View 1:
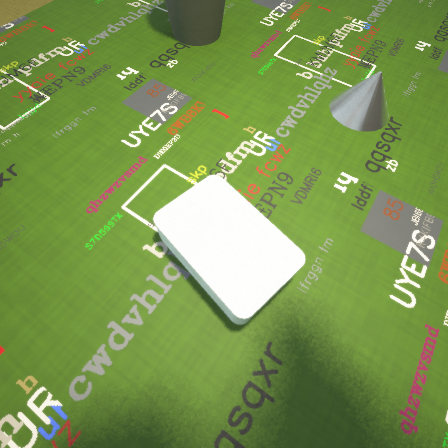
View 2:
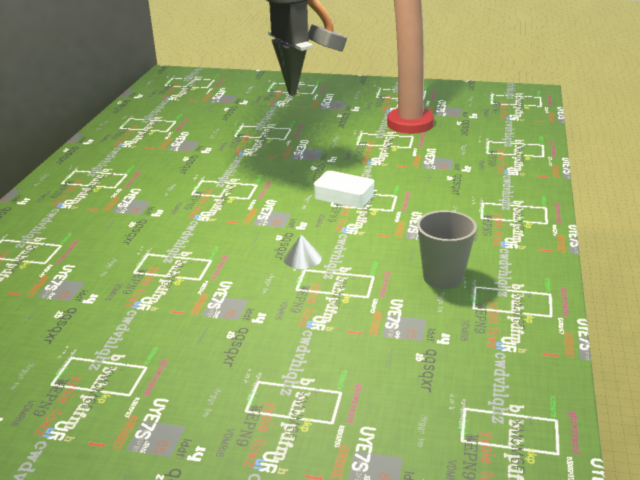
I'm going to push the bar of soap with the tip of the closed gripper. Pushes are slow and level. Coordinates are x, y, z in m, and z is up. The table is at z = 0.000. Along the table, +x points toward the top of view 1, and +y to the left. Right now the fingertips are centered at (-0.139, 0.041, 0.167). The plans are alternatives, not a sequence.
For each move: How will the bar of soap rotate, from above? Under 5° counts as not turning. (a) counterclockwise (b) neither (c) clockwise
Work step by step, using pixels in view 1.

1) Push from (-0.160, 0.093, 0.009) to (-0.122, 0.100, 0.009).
Center of mass: (226, 245)
Path: (250, 367) to (235, 296)
Looking along the push, its line passes 0.001 m left of the center of mass.
That leaves almost no lever to turn it.
Answer: b

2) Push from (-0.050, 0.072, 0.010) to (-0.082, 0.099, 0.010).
Center of mass: (226, 245)
Path: (271, 196) to (235, 235)
Looking along the push, its line passes 0.001 m right of the center of mass.
That leaves almost no lever to turn it.
Answer: b
